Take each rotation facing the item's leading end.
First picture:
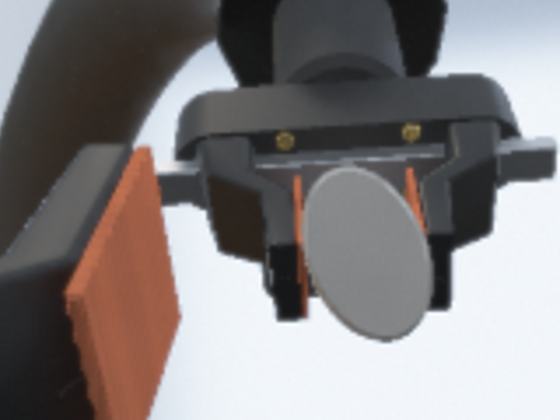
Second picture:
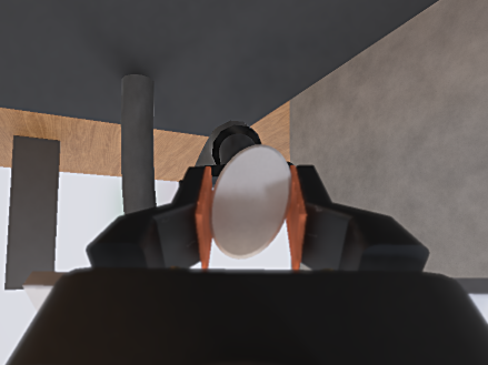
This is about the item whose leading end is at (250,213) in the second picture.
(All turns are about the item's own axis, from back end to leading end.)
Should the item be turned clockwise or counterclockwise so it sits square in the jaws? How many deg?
17.9° clockwise
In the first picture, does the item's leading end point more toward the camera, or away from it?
Toward
